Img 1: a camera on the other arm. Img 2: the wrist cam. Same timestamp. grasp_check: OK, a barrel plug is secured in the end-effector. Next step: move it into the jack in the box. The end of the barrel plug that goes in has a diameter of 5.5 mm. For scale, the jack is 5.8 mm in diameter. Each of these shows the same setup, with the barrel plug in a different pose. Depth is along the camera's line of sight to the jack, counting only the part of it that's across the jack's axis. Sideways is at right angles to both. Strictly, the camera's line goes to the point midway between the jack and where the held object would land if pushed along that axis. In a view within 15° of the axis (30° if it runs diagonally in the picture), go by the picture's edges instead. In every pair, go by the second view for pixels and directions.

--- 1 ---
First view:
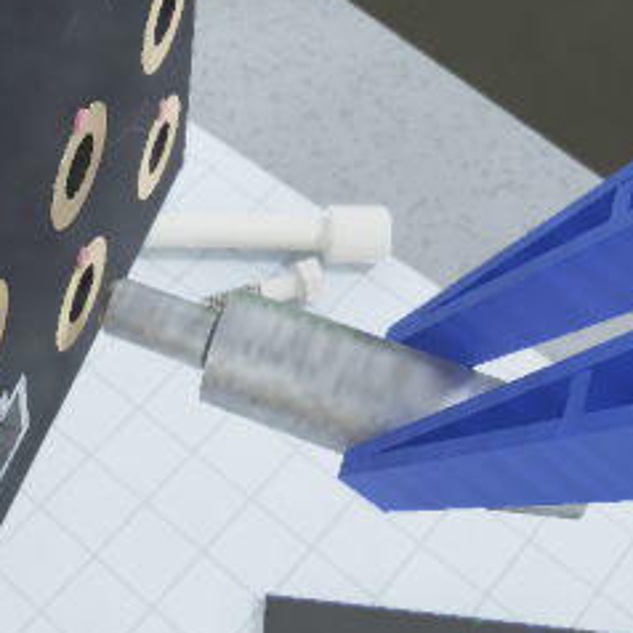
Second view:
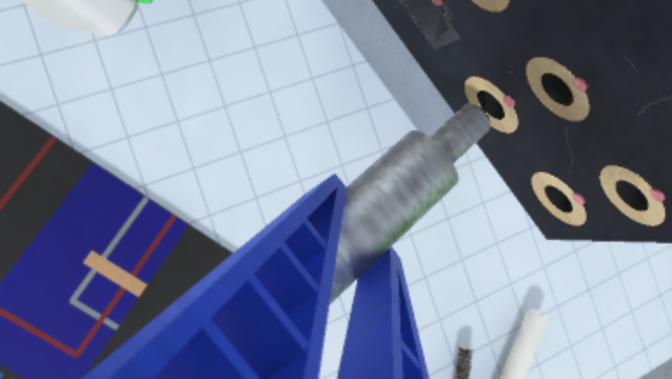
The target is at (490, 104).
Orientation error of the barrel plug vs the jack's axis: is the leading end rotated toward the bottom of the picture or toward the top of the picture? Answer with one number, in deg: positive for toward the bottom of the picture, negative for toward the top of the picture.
0
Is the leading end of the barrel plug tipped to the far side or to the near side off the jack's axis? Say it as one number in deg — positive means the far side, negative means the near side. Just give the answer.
0
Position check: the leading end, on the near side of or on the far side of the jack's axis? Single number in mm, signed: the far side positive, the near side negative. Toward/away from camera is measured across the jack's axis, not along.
0.0
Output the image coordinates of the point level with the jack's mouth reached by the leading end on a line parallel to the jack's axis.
(490, 104)

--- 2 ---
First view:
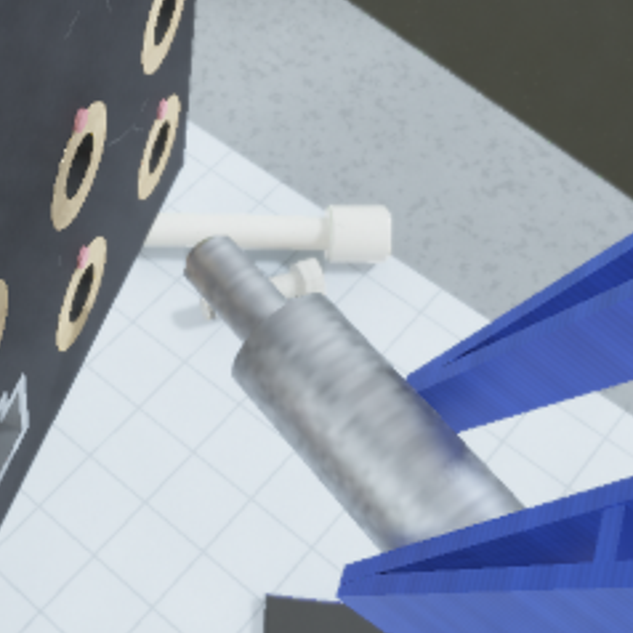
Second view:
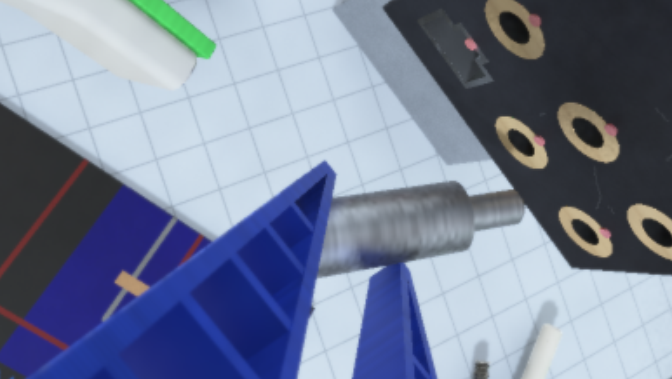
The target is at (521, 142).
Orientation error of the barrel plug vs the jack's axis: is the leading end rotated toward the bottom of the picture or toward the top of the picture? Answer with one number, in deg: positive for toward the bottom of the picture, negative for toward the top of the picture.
30
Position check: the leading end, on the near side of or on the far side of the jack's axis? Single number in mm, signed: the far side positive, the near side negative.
-2.3
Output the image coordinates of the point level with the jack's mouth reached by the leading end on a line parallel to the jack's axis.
(555, 168)

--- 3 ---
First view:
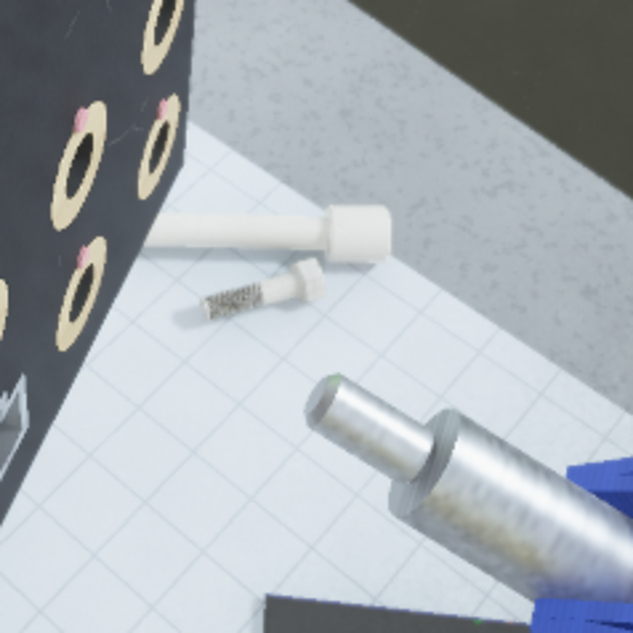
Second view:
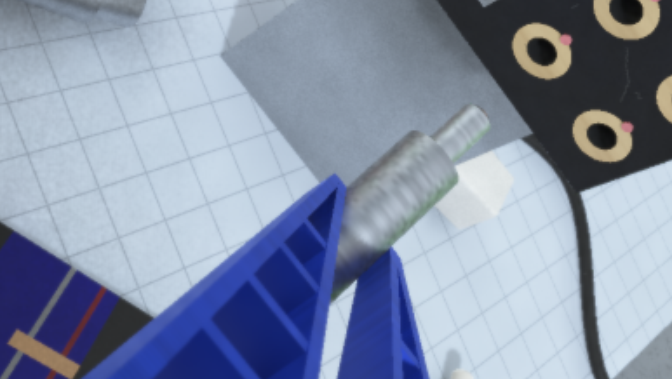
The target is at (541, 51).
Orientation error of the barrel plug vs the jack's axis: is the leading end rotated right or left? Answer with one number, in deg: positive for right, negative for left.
8
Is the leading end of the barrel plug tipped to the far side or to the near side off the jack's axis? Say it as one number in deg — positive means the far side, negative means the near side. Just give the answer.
-20
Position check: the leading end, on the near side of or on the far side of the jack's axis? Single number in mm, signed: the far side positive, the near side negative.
-0.2
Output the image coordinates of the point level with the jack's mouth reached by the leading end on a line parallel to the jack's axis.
(536, 45)
